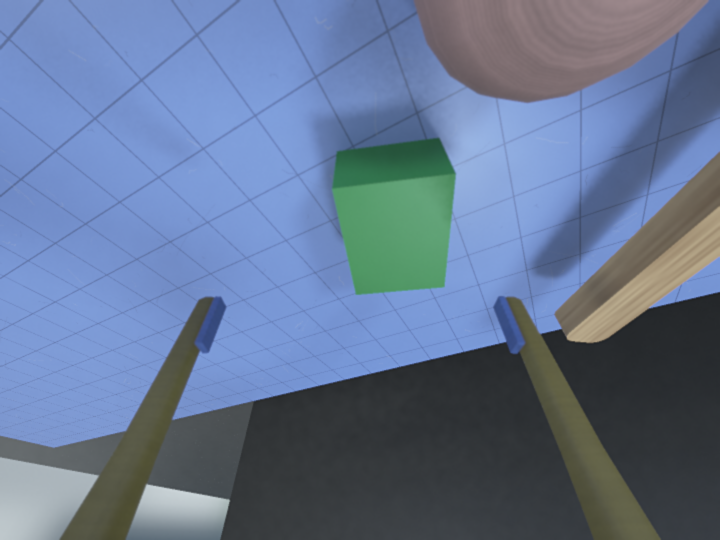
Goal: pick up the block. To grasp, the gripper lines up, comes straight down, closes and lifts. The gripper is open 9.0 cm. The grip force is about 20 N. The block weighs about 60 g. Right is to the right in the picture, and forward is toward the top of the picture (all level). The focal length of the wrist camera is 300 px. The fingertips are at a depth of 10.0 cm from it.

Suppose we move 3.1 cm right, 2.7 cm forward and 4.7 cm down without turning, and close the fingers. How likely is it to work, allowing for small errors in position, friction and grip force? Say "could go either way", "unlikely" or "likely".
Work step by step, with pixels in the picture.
Open fingertips: [322, 158] and [560, 158]
Their height above the table: 1.0 cm
Way in: clear.
The fingers overlap it by 1.9 cm from their tips.
They only catch its edge, so the first finger pushes it aside.
Answer: unlikely

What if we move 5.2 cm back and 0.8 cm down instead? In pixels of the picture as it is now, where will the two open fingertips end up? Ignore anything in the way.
[265, 356] and [454, 356]

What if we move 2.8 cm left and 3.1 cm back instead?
[179, 348] and [401, 348]

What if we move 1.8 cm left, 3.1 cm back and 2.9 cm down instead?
[228, 294] and [417, 294]

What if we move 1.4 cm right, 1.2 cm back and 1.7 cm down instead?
[282, 287] and [506, 287]
